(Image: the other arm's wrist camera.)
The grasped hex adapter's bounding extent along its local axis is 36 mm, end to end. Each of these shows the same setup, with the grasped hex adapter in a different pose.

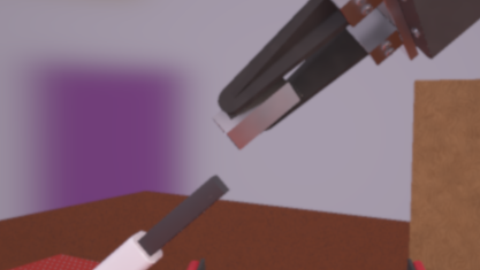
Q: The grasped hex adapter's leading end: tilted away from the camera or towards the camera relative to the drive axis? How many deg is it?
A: 14° towards
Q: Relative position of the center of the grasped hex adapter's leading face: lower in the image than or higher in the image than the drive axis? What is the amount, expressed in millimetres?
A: 15 mm higher
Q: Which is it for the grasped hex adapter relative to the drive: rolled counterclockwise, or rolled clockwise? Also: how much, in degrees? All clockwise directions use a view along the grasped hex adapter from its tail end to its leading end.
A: 24° clockwise
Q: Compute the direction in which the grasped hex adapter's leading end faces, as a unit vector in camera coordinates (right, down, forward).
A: [-0.75, 0.64, -0.16]

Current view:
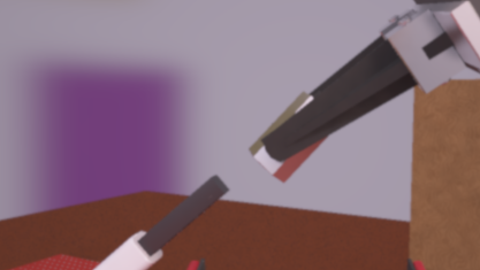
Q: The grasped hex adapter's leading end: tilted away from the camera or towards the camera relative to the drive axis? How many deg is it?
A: 6° towards
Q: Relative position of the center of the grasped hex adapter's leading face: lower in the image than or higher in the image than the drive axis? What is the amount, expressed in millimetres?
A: 7 mm lower
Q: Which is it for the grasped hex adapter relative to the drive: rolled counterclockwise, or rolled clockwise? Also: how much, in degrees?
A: 4° clockwise
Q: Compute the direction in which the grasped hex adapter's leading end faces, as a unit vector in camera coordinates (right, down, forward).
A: [-0.69, 0.73, 0.00]

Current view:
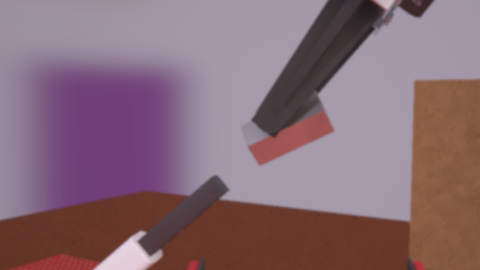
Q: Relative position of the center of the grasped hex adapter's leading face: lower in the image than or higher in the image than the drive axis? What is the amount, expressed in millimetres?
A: 4 mm higher
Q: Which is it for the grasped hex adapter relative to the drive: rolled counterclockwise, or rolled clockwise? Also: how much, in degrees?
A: 28° counterclockwise
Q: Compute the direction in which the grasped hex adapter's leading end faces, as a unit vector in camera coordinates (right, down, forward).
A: [-0.90, 0.42, 0.09]

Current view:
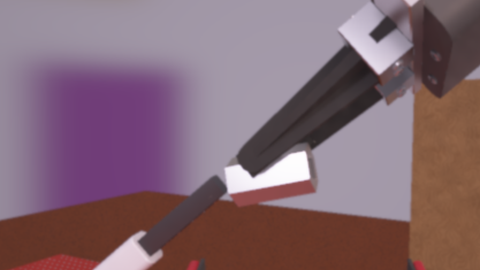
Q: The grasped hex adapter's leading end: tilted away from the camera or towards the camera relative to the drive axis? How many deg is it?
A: 8° away
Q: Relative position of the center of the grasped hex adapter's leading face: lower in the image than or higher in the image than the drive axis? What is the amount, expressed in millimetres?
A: 4 mm lower
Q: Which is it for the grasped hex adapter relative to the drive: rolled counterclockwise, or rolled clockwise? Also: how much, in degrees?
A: 15° clockwise
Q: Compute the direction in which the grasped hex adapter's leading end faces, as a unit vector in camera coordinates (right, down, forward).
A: [-0.96, 0.20, 0.19]

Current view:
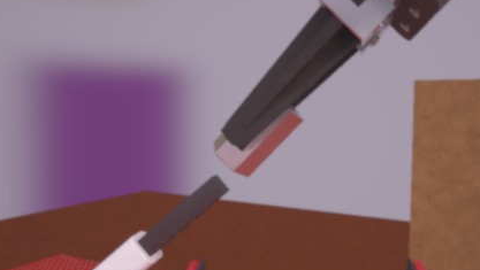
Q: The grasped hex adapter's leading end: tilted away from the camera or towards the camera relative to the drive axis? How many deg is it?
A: 2° away
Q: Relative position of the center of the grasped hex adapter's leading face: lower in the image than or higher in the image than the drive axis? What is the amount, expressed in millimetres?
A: 5 mm higher
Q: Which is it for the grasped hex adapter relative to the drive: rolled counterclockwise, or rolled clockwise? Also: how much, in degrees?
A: 2° clockwise
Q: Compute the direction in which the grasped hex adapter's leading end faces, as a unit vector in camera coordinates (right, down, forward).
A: [-0.69, 0.71, 0.14]

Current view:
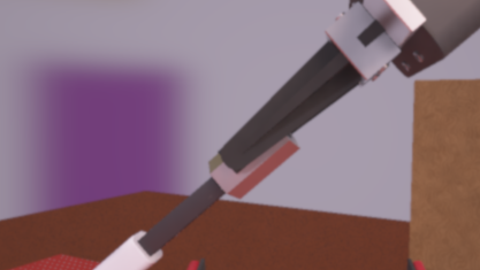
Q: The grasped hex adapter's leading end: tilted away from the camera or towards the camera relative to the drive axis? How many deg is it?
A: 0°
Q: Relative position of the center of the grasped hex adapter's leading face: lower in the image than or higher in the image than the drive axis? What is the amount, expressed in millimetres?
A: 0 mm
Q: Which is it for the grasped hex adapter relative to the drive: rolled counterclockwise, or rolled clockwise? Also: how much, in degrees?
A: 0°
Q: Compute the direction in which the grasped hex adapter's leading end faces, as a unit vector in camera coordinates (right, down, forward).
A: [-0.76, 0.65, 0.09]

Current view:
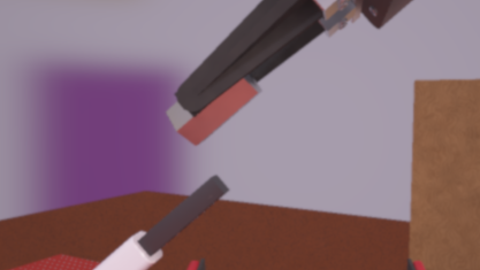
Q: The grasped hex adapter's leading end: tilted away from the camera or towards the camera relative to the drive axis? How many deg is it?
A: 4° away
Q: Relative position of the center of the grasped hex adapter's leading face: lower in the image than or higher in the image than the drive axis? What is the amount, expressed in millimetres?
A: 29 mm higher
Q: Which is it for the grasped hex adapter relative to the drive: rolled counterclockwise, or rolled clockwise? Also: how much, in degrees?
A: 24° clockwise
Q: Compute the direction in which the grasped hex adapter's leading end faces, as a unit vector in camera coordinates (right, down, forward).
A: [-0.76, 0.63, 0.16]

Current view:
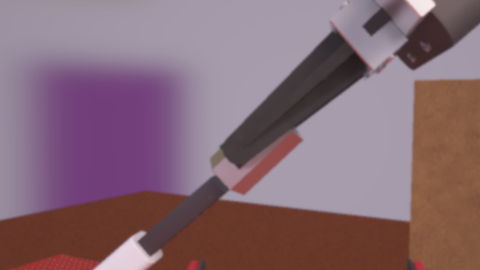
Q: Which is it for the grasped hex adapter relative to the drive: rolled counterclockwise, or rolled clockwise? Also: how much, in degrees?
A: 0°
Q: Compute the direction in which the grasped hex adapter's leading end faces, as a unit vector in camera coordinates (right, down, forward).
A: [-0.73, 0.68, 0.09]
